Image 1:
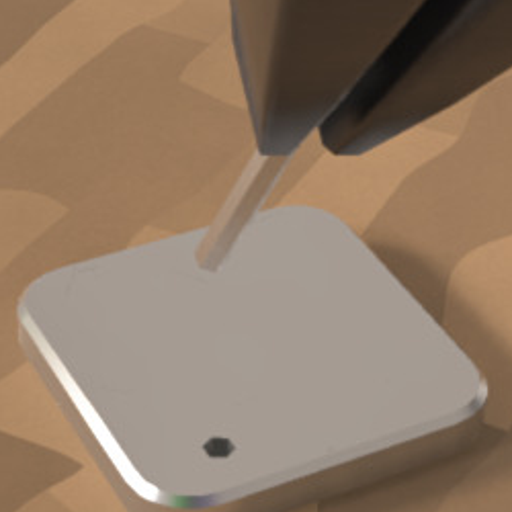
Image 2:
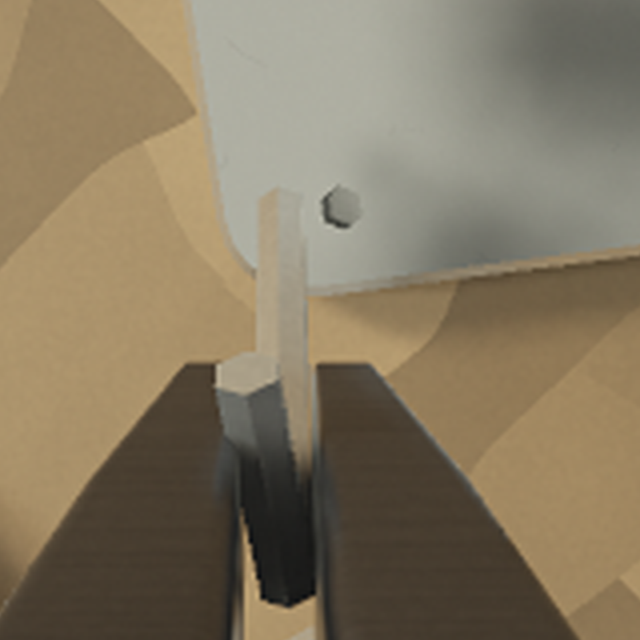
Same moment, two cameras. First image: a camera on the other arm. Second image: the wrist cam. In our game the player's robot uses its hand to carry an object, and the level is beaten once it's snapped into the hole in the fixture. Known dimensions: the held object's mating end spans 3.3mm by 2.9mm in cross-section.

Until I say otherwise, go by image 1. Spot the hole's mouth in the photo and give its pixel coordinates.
(219, 447)

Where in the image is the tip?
(209, 259)

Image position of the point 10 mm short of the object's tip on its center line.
(240, 208)

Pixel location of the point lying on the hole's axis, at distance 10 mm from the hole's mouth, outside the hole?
(220, 376)

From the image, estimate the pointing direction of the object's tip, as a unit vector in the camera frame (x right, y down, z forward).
[-0.33, 0.42, 0.85]

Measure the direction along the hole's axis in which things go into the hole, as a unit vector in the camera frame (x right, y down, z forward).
[-0.04, 0.75, 0.66]

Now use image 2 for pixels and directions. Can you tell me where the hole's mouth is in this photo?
(341, 207)

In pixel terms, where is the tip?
(281, 205)

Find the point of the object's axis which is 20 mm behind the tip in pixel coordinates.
(282, 387)

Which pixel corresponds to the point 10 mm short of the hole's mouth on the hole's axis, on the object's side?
(322, 219)

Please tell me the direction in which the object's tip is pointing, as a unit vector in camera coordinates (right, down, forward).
[0.00, -0.61, 0.79]

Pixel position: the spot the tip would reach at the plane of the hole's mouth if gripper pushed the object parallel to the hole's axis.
(334, 180)

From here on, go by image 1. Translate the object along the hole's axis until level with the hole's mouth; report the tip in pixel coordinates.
(207, 435)

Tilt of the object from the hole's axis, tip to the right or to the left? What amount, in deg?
Left, 17°

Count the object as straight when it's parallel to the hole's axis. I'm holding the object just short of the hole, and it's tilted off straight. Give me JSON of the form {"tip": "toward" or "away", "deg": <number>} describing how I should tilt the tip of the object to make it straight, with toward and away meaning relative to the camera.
{"tip": "toward", "deg": 23}

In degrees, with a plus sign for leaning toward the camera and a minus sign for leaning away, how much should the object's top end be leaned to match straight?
-23°

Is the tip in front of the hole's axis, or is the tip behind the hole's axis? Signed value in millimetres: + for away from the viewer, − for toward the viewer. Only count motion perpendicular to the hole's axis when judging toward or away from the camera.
1.9

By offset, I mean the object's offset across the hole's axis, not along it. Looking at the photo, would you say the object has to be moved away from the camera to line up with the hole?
No

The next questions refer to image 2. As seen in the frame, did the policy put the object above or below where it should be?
Above

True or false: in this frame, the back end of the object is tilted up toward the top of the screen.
False

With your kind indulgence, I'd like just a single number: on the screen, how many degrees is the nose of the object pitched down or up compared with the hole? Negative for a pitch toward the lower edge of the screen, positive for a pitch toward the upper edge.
+26°
